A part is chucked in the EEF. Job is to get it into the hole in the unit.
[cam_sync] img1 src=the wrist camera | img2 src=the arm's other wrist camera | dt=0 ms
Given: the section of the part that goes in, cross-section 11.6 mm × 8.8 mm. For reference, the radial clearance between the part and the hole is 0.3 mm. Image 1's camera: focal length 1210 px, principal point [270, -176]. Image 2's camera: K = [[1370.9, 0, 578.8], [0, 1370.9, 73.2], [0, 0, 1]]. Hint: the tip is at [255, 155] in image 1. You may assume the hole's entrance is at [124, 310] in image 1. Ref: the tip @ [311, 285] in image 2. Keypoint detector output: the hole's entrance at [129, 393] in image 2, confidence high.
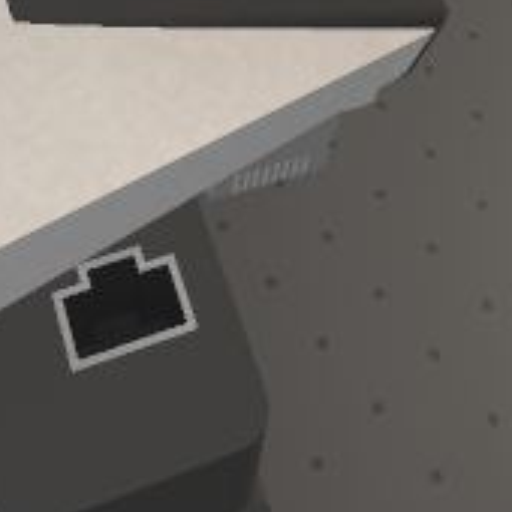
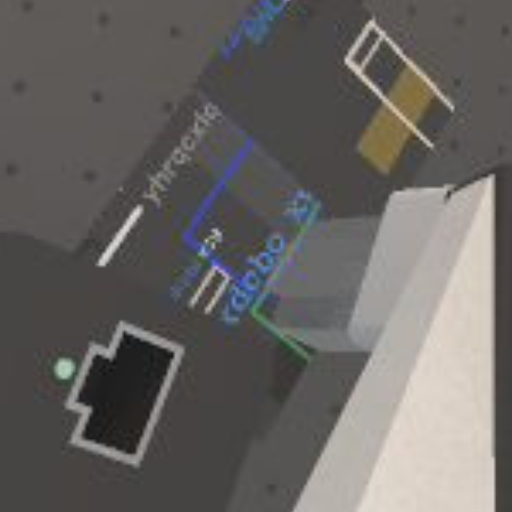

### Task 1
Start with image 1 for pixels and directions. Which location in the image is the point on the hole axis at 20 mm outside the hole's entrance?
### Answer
[121, 225]

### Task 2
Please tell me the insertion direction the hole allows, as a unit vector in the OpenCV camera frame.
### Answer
[-0.07, 0.70, 0.71]

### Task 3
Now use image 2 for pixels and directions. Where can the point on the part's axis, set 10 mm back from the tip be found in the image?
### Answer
[374, 284]

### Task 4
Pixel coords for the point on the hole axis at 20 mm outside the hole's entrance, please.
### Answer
[227, 407]

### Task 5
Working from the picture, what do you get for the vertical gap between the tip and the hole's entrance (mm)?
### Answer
26 mm

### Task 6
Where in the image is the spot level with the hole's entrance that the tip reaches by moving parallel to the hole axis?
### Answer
[176, 281]

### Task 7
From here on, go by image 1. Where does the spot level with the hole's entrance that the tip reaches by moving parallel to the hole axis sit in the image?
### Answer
[241, 274]

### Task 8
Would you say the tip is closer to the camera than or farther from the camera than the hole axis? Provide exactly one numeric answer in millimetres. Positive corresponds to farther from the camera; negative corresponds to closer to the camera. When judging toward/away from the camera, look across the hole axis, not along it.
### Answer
4

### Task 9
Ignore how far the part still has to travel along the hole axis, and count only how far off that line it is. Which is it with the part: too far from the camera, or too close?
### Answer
Too far from the camera, 4 mm.

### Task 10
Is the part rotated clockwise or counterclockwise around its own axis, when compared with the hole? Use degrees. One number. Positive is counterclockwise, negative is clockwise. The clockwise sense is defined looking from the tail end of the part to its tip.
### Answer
0

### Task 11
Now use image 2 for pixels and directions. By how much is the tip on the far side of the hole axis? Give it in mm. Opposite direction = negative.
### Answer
4

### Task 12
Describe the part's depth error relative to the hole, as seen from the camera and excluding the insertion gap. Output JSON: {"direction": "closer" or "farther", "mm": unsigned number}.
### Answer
{"direction": "farther", "mm": 4}
